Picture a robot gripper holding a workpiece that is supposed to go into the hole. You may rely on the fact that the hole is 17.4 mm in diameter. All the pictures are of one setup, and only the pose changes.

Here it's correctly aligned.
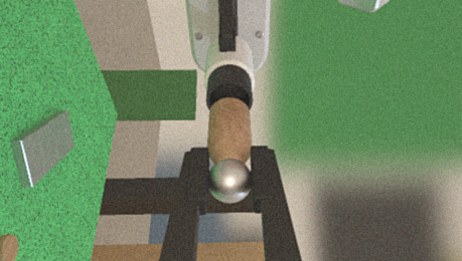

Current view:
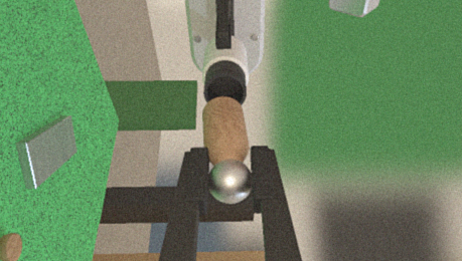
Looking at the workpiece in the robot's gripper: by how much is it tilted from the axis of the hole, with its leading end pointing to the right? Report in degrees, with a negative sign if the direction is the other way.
-4

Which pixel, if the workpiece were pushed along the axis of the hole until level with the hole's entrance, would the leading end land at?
(223, 83)

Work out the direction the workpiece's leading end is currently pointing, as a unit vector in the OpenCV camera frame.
[-0.09, -0.69, 0.72]

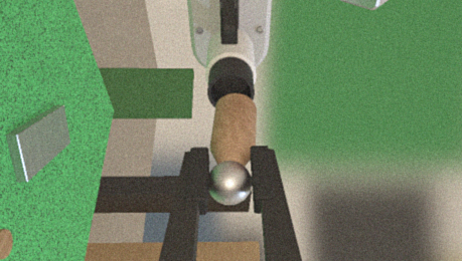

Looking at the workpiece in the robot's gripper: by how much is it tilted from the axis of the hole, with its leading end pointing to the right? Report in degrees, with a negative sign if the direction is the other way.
4

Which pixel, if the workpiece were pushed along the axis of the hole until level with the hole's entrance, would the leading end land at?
(235, 94)

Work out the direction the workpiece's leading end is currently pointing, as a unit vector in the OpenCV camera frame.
[0.06, -0.74, 0.67]
